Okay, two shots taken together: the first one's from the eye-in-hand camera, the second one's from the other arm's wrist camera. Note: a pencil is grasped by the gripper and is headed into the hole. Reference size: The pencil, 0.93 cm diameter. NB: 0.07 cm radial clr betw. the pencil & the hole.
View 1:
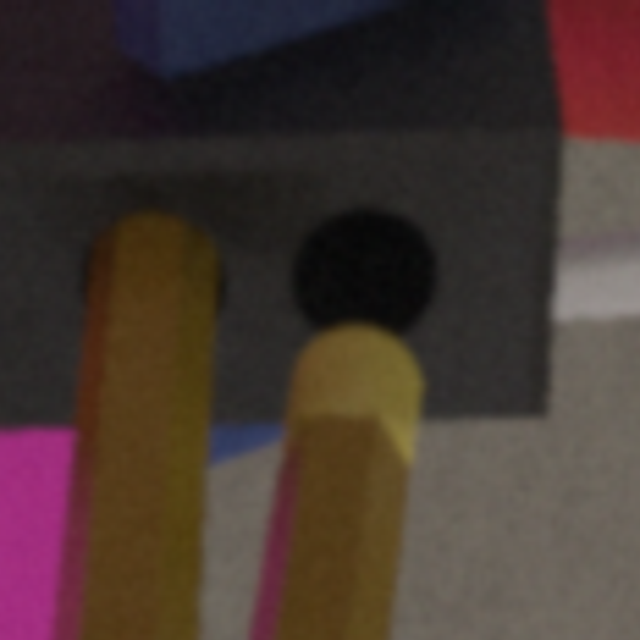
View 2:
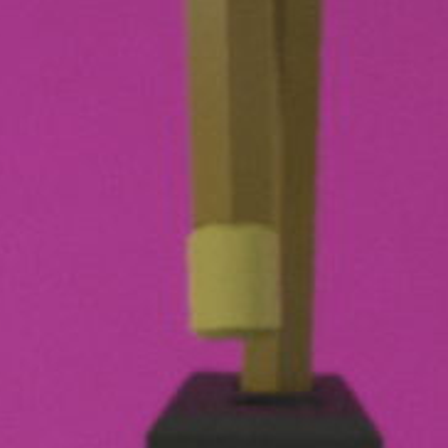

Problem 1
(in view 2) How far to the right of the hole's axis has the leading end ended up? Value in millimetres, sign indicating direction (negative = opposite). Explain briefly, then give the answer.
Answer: Leading end at [235, 339], hole at [277, 401]
Gap along the axis ≈ 6.4 mm
Pushed straight in, it lands at [234, 400]
Its miss has a component of 42.4 px left
Scale that way ≈ 9.5 px/mm
Offset = 42.4 / 9.5 = 4.5 mm
Answer: -4.5
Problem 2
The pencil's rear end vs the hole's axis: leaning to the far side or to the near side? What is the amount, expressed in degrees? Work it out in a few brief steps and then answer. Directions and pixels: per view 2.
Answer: If it were straight, the pencil would be seen about 87° from end-on
It's seen about 92° from end-on
Its rear end leans 92 - 87 = 5° to the far side, so its leading end points to the near side
Answer: 5° to the far side
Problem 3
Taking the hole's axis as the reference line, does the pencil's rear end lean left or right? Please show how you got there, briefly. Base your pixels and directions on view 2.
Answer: Leading end at [235, 339]
30 mm back along its center line: [228, 38]
If it were straight, that would be at [240, 32]
The difference has a component of 13.2 px left
At about 9.99 px/mm, that's 13.2 / 9.99 = 1.3 mm
Its rear end leans asin(1.3 / 30) = 2° that way, so its leading end points right
Answer: left
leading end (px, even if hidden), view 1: [357, 379]
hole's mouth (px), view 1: [364, 278]
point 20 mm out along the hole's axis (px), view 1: [368, 418]
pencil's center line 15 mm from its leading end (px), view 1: [340, 496]
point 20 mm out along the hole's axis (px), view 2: [282, 204]
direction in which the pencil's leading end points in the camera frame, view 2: [0.03, 0.99, 0.13]
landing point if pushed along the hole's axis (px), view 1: [356, 335]
